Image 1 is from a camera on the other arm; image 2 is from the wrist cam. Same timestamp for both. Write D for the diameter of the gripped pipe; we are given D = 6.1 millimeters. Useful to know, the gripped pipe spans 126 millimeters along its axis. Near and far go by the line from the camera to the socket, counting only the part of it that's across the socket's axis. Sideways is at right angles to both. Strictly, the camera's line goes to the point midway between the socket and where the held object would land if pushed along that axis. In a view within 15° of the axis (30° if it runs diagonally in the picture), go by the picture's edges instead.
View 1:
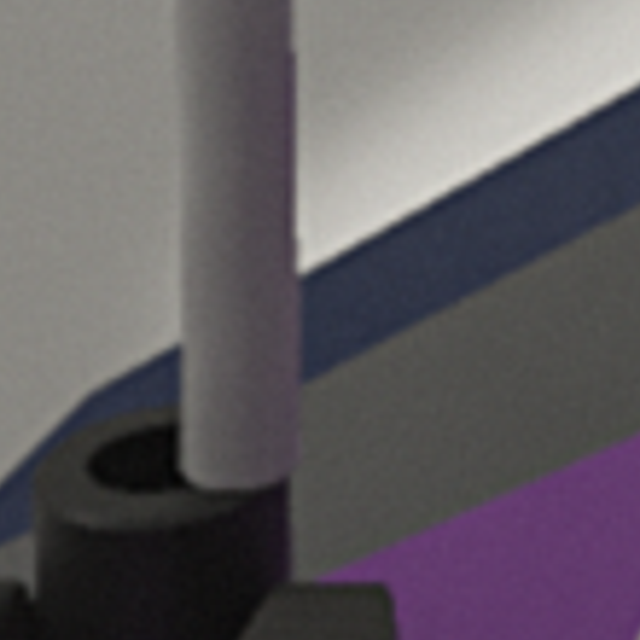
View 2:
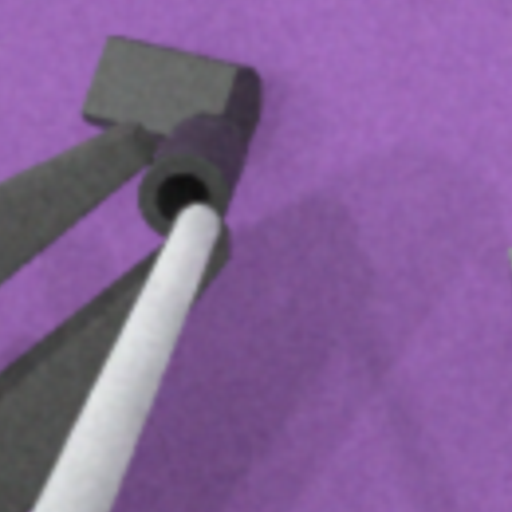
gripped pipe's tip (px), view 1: (243, 461)
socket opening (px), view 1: (163, 456)
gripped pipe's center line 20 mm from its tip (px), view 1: (236, 99)
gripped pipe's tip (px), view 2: (198, 225)
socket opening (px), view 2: (182, 198)
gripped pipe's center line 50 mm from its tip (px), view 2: (129, 381)
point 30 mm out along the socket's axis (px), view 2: (143, 275)
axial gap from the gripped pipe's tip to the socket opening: 0.01 cm
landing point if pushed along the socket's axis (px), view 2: (198, 224)
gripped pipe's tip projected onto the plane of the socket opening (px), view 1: (243, 464)
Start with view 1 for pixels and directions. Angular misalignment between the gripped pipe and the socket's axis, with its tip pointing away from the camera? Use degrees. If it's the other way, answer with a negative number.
0.0
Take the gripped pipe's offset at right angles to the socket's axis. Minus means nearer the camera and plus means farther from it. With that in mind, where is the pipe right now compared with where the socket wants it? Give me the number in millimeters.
-1.9 mm
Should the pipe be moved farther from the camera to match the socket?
Yes
